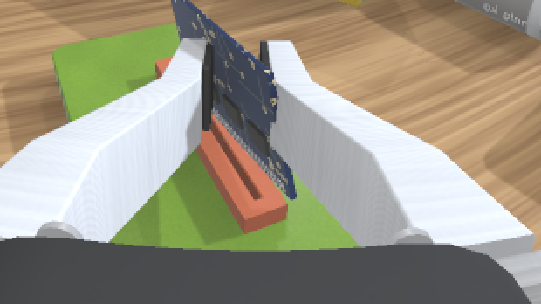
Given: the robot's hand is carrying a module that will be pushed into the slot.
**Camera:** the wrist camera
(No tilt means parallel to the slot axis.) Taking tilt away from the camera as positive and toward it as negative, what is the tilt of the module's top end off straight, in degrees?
+8°

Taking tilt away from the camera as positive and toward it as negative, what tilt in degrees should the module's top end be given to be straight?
-8°

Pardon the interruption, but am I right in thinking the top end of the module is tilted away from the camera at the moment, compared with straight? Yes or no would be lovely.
Yes

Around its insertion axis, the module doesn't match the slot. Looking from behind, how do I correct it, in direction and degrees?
Clockwise by 2°

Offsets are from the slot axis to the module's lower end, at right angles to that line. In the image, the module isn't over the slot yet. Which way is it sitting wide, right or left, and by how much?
Right, 7.0 mm

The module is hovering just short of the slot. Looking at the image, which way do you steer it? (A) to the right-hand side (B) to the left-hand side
B

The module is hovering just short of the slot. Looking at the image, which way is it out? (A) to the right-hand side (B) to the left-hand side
A

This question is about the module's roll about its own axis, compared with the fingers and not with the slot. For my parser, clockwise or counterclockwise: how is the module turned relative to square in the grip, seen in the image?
counterclockwise

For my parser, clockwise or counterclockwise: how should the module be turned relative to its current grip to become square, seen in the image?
clockwise

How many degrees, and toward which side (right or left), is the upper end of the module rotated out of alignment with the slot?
11° to the left

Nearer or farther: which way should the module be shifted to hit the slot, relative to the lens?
Farther

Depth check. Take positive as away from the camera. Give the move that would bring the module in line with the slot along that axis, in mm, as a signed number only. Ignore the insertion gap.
+13.3

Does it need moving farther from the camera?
Yes.
